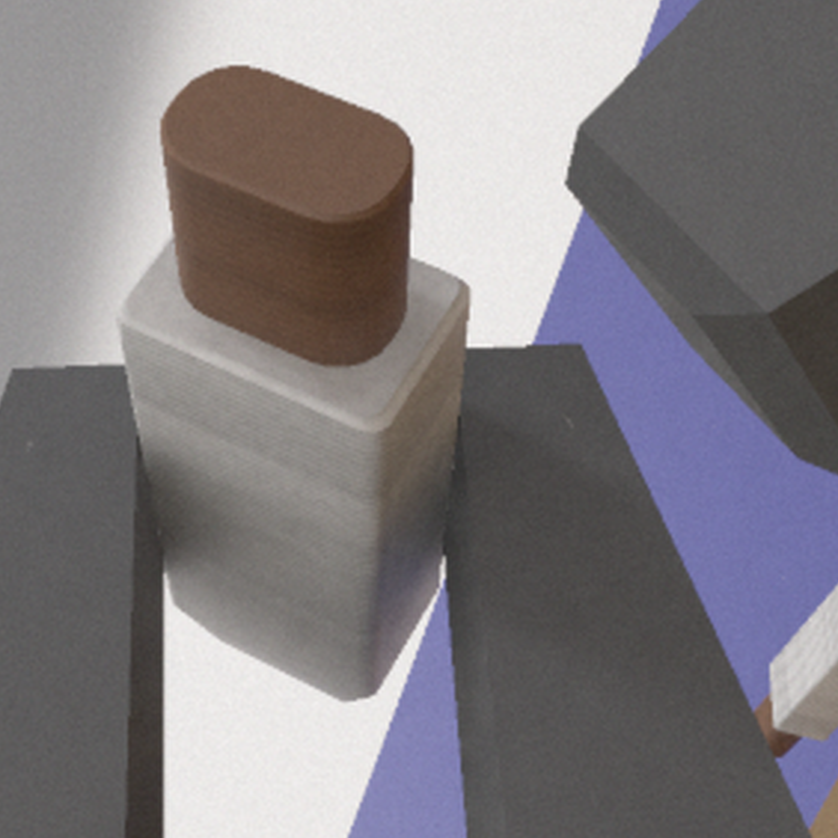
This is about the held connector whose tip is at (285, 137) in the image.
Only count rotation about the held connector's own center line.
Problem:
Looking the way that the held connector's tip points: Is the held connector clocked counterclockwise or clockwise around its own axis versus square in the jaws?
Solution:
Counterclockwise
